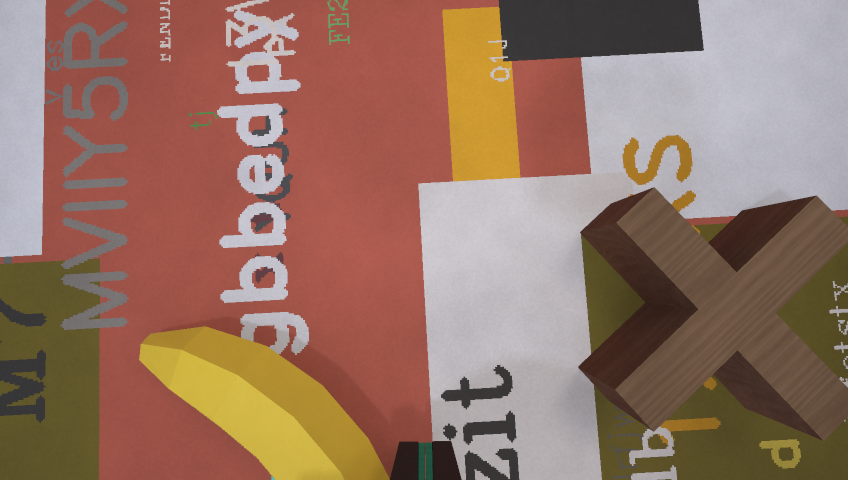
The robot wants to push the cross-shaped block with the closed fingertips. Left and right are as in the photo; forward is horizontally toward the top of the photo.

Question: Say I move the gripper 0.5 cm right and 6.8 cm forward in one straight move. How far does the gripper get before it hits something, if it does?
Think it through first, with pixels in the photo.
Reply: Path of the gripper's tip: [425, 454] to [442, 223]
Height above the table: 2.3 cm to 2.3 cm
Nothing is in the way.
Answer: All the way

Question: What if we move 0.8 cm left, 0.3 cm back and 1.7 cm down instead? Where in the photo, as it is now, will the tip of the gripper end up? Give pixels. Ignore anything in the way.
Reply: [399, 443]

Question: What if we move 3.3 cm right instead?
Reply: [539, 454]
